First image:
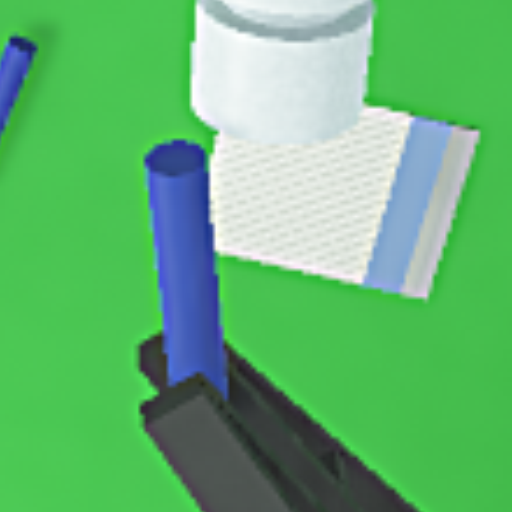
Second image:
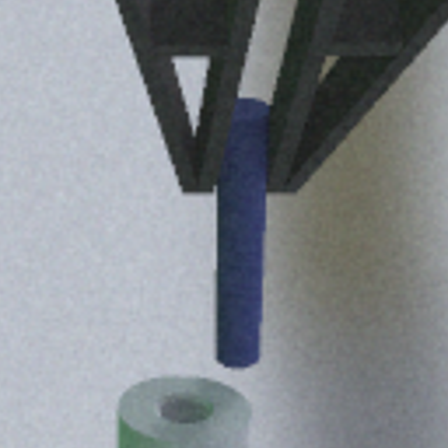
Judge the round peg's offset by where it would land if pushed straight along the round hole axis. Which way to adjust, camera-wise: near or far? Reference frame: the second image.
Near.

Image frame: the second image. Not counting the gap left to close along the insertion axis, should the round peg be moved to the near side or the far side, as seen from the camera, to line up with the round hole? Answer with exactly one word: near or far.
near

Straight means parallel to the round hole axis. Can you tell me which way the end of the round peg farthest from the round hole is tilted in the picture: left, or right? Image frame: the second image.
Left

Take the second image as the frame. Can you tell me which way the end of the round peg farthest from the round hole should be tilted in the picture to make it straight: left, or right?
Right

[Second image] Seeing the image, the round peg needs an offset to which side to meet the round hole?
The left

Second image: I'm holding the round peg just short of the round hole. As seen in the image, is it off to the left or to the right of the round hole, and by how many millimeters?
To the right, 4.7 mm

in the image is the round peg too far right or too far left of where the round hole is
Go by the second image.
too far right

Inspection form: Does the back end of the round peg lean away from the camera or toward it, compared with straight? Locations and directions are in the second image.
The back end leans 9° toward the camera.
